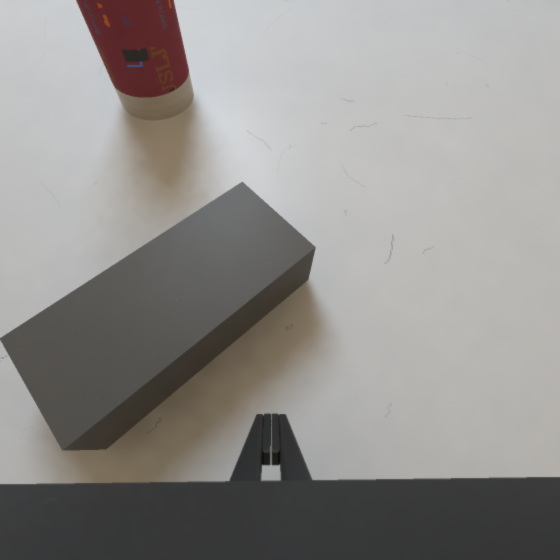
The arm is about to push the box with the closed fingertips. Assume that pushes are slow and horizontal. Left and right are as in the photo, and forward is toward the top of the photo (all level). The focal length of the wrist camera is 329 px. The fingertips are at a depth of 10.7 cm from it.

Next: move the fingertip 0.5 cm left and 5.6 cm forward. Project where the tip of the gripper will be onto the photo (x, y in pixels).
(259, 267)

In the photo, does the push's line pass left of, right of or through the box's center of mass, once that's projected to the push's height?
Right of it

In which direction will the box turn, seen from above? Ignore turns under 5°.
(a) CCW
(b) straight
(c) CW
a

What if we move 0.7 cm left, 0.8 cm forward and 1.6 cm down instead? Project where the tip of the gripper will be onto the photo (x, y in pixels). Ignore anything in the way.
(252, 398)

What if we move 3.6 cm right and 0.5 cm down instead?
(374, 420)

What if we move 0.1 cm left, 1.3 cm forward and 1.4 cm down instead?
(268, 386)

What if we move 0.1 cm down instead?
(271, 419)

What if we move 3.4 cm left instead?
(165, 419)
